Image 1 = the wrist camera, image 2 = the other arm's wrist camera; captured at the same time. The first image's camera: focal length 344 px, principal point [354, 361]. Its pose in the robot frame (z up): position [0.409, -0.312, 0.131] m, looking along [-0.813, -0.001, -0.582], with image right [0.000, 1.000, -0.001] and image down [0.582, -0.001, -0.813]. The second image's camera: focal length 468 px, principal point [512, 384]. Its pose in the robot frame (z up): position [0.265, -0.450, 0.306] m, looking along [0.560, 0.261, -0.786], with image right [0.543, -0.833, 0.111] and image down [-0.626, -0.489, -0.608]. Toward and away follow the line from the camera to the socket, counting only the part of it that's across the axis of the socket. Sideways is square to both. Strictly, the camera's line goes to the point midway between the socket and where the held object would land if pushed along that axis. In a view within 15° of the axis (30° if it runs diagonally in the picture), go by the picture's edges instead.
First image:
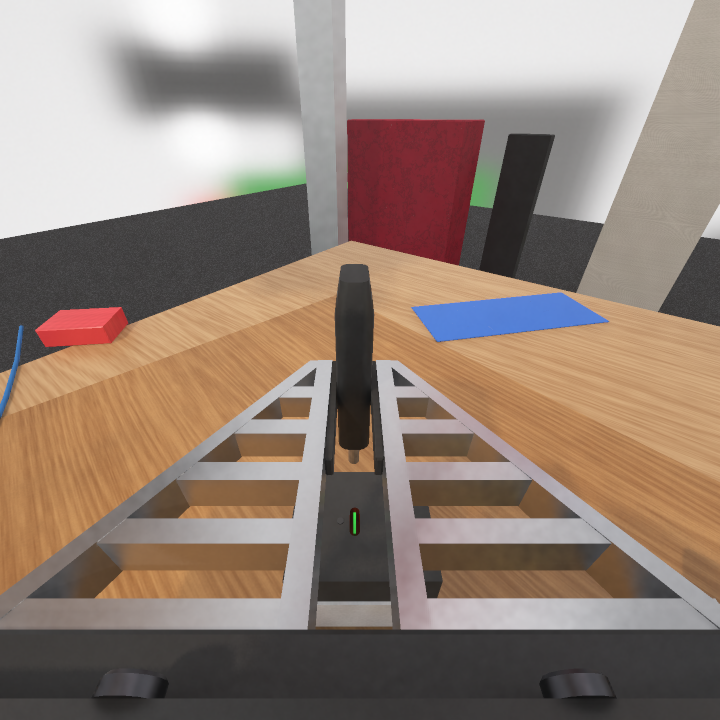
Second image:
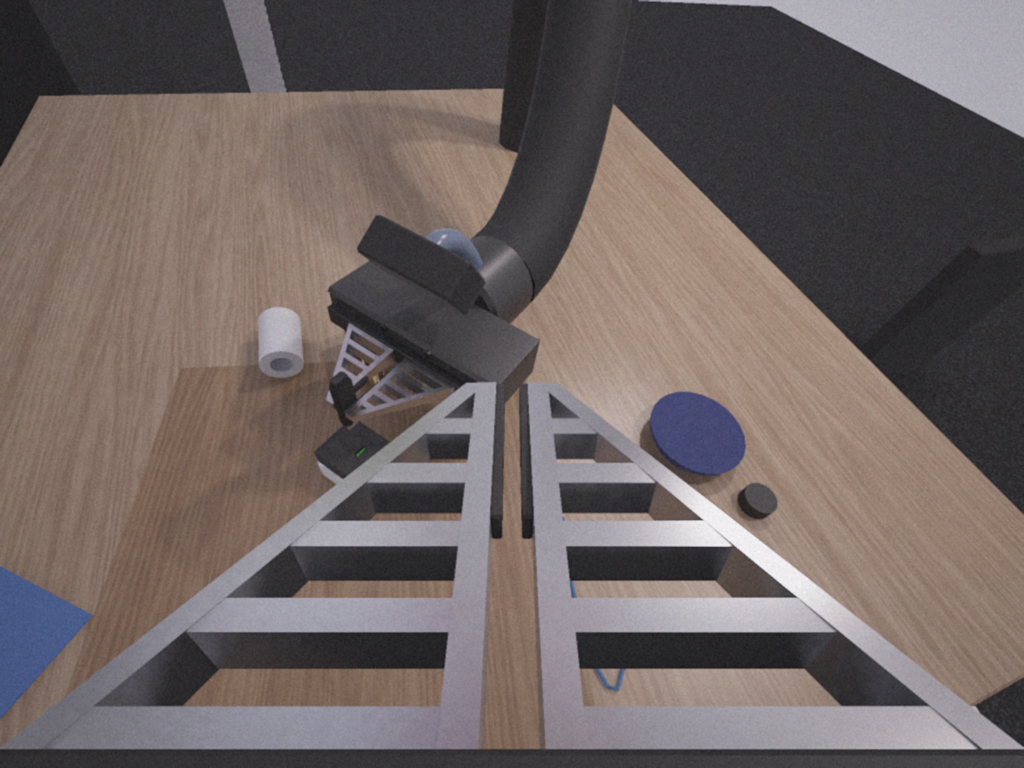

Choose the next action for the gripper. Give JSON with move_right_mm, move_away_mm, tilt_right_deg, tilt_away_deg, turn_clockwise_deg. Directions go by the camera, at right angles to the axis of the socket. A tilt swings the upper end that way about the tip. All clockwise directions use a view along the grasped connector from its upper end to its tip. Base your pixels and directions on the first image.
{"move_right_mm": 0.2, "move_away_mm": 0.0, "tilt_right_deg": 0, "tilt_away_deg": -1, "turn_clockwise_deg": 0}
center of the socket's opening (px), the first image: [354, 521]
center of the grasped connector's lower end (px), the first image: [353, 451]
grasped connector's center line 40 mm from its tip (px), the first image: [354, 301]
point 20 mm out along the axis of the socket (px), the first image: [354, 480]
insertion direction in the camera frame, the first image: [0.00, 0.81, 0.58]
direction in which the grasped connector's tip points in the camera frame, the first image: [0.00, 0.82, 0.57]
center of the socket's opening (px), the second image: [360, 451]
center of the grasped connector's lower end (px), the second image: [353, 424]
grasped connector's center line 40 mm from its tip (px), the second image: [340, 384]
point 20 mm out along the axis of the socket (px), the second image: [355, 435]
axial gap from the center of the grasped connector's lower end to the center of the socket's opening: 3.2 cm
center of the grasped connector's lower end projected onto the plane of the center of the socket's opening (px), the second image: [360, 451]
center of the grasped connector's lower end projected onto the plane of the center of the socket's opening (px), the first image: [353, 521]
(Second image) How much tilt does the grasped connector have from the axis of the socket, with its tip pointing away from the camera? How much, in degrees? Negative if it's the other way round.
0
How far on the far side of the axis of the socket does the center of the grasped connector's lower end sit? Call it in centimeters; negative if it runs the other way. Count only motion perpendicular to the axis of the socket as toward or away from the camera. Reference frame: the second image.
0.0
